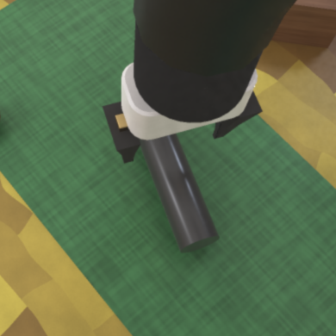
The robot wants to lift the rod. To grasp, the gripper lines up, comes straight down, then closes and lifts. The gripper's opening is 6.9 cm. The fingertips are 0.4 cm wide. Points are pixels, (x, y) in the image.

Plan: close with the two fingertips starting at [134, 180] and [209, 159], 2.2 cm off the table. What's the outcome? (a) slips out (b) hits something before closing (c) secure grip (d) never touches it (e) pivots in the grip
c
